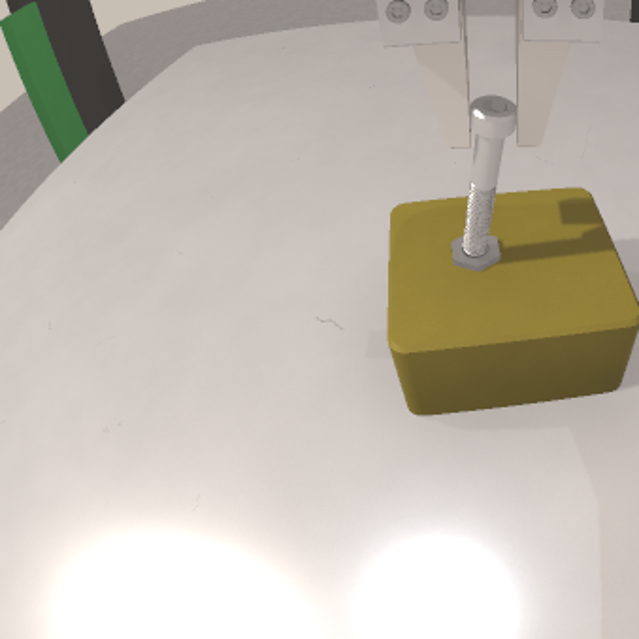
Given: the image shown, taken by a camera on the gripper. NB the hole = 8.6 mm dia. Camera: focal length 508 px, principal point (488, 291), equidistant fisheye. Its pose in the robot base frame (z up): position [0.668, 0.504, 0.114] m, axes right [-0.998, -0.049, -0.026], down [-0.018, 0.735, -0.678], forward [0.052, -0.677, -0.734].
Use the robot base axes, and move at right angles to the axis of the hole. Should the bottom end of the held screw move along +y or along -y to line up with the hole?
-y

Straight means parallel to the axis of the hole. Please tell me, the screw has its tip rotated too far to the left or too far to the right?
Too far to the left.

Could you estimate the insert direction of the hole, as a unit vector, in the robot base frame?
[0.00, 0.00, -1.00]

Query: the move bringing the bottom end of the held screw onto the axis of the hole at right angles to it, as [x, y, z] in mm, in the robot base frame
[0.2, -3.5, 0.0]

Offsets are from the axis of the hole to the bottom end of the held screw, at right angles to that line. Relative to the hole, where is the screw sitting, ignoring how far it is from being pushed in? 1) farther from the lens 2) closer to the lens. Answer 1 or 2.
2

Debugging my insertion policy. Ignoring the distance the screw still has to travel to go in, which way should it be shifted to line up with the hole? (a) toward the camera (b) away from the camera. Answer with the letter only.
b

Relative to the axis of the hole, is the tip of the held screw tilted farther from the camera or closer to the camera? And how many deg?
Farther, 6°

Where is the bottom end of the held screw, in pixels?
(474, 247)

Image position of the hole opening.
(475, 248)

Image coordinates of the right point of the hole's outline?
(487, 247)

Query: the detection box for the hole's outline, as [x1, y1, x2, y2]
[462, 240, 487, 256]

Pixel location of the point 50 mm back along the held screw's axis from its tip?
(492, 120)

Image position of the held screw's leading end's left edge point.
(463, 247)

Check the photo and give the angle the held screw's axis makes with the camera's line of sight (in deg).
42°

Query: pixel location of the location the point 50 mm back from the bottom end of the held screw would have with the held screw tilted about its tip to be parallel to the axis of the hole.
(466, 111)

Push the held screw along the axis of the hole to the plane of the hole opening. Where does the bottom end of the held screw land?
(475, 255)

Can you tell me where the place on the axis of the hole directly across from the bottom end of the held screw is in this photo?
(474, 240)

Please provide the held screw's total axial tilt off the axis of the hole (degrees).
10°
